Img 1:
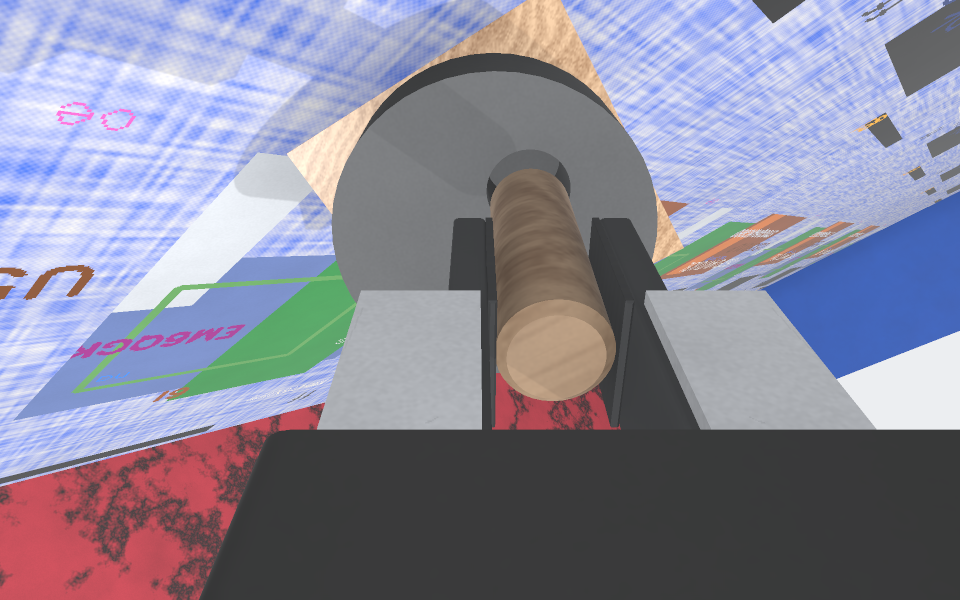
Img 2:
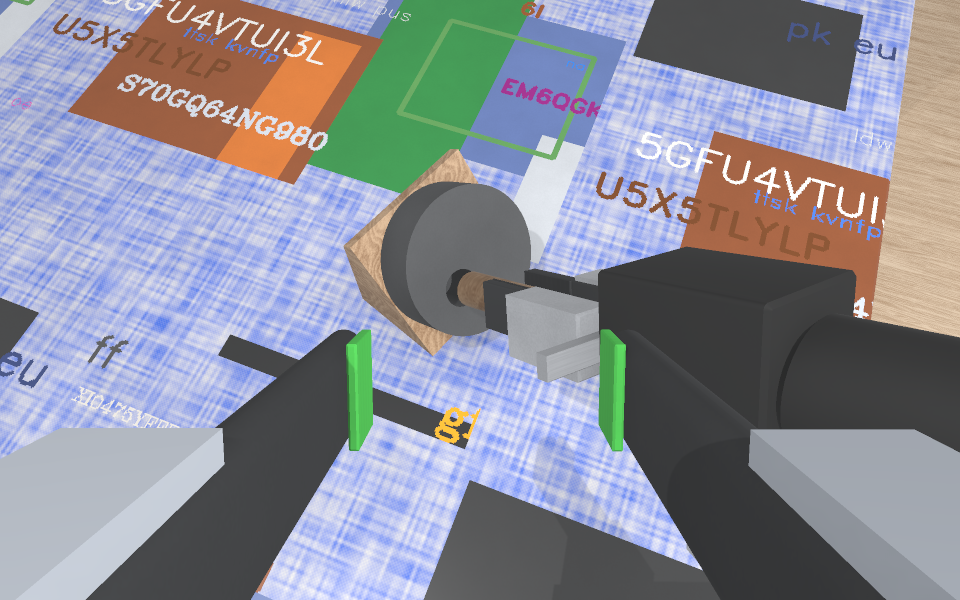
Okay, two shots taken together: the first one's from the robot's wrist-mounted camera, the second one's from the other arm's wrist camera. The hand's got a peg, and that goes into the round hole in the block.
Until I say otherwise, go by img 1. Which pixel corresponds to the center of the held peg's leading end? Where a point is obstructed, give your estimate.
[529, 204]
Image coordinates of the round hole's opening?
[528, 190]
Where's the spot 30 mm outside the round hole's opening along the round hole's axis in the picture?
[539, 245]
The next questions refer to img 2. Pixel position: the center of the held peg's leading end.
[469, 288]
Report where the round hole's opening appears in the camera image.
[461, 287]
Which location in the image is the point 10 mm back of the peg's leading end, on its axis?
[482, 291]
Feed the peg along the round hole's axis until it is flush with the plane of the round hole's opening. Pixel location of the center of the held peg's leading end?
[462, 286]
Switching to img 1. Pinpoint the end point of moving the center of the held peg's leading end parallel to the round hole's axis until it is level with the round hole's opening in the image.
[527, 194]
